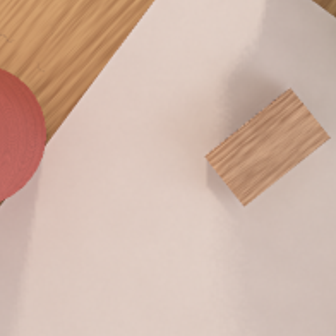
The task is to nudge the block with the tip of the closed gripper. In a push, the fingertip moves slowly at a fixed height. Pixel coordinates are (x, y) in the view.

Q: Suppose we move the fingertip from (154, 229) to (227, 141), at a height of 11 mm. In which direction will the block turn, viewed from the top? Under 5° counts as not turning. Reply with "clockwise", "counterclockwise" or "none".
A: clockwise
